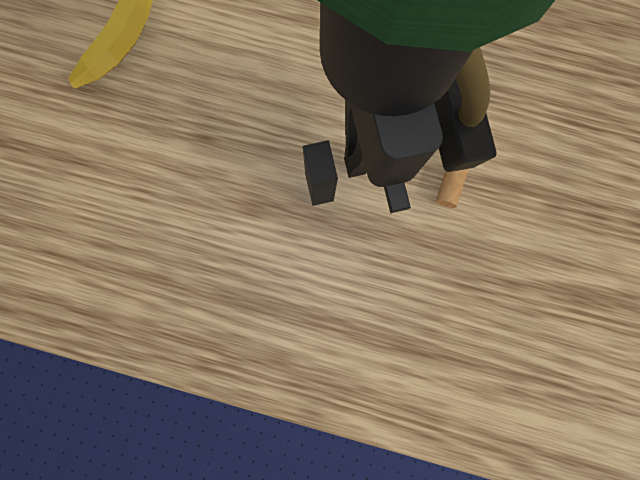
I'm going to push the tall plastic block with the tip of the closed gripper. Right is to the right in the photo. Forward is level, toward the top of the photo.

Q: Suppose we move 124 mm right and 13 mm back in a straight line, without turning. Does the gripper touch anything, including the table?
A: Yes
